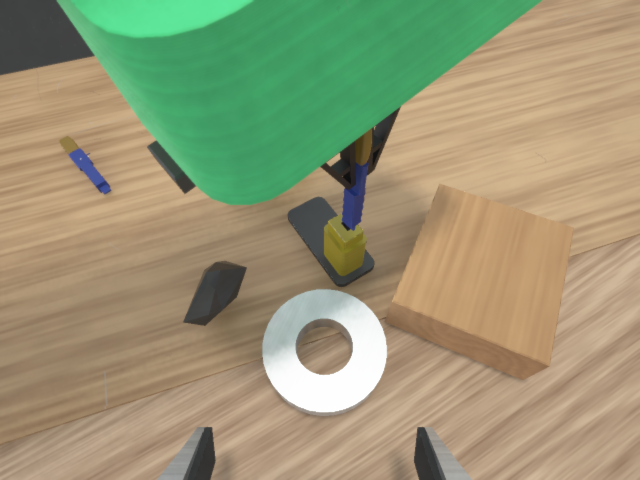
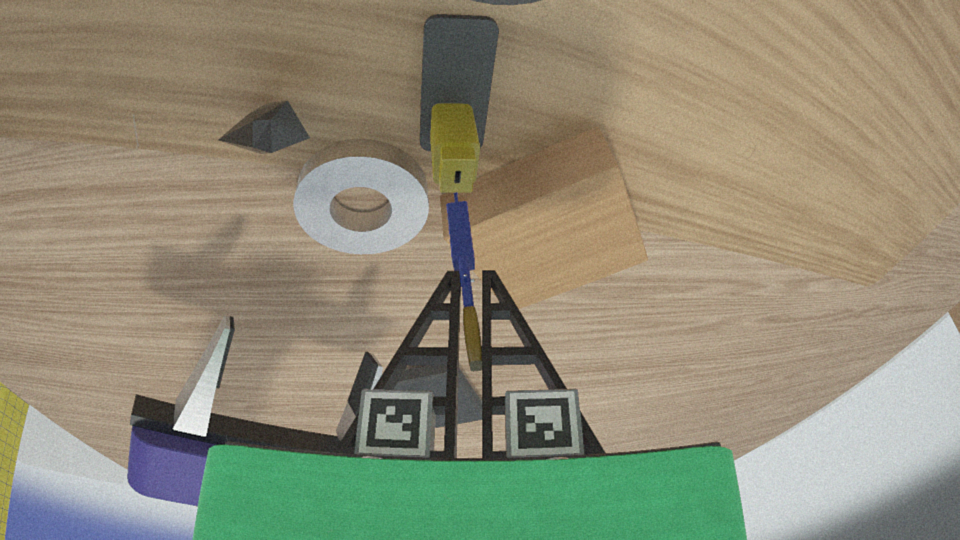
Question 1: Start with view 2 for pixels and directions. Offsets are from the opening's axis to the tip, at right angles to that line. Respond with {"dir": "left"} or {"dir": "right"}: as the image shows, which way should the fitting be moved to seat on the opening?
{"dir": "right"}
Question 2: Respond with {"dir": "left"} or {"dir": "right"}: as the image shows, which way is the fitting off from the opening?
{"dir": "left"}
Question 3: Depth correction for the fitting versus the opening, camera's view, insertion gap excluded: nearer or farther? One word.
nearer
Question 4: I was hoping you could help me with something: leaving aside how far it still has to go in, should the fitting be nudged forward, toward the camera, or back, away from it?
forward
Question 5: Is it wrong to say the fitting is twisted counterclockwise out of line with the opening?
No
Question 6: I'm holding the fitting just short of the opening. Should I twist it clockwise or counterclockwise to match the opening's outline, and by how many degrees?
Clockwise, 9 degrees.
